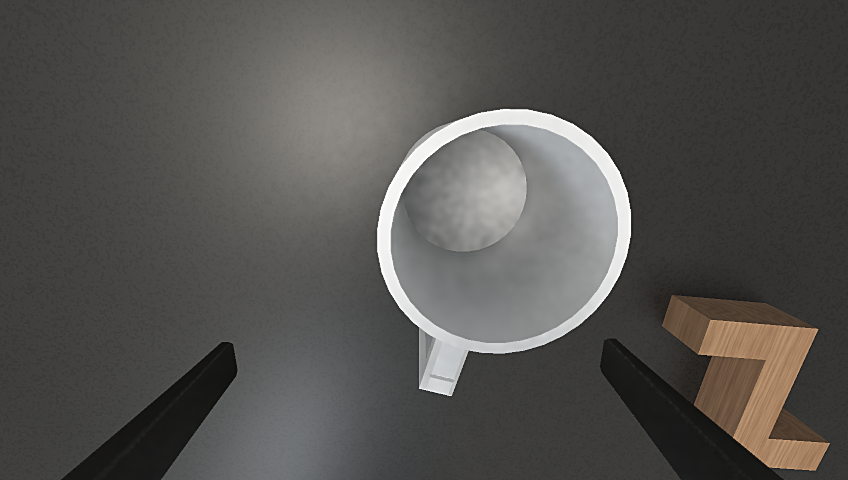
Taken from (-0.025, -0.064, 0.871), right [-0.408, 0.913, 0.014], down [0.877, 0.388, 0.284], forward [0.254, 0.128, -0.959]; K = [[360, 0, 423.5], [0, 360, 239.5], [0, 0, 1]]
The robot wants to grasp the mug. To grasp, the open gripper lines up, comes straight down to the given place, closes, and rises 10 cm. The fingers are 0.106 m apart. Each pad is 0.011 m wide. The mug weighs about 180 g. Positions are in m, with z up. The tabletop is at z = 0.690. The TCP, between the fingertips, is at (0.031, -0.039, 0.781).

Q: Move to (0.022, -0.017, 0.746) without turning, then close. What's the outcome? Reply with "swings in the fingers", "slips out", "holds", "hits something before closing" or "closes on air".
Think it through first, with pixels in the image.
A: Open fingertips: (343, 303) and (618, 301)
Their height above the table: 0.056 m
Way in: clear.
The fingers overlap it by 0.033 m from their tips.
Width at the pads: 0.035 m
Once gripped, the pads press on it head-on.
Weight: about 180 g
Center of mass: (470, 222), 0.025 m horizontally from the middle of where it's gripped
The pads can hold that.
Answer: holds

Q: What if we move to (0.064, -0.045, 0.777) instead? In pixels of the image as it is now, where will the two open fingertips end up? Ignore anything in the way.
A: (194, 426) and (526, 422)

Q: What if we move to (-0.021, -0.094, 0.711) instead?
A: (221, 113) and (475, 112)

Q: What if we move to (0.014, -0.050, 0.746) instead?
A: (264, 253) and (554, 251)

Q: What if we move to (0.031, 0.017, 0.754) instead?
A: (414, 367) and (692, 364)

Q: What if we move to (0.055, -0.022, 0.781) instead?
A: (268, 438) and (607, 434)

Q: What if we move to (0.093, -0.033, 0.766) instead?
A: (224, 469) and (507, 465)

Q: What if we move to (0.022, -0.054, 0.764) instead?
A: (222, 287) and (551, 284)

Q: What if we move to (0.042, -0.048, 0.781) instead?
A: (193, 375) and (555, 371)
